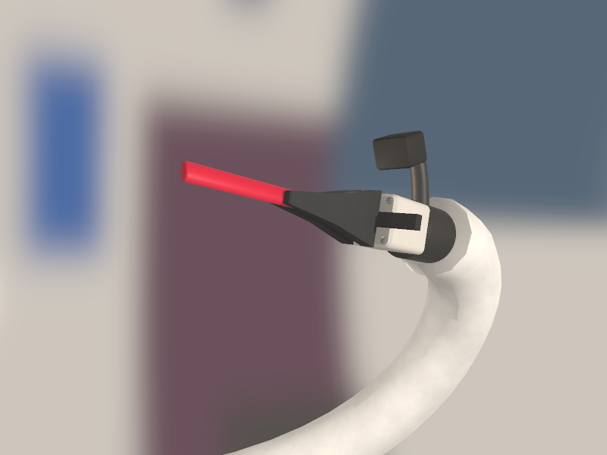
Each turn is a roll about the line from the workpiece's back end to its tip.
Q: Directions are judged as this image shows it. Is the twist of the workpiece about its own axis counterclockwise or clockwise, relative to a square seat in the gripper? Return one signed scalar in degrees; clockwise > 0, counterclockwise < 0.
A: -20.5
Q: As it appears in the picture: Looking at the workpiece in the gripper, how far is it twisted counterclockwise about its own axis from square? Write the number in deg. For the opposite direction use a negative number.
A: +20.5
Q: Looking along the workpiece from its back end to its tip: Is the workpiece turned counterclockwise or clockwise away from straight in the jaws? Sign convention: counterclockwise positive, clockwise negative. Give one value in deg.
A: -20.5
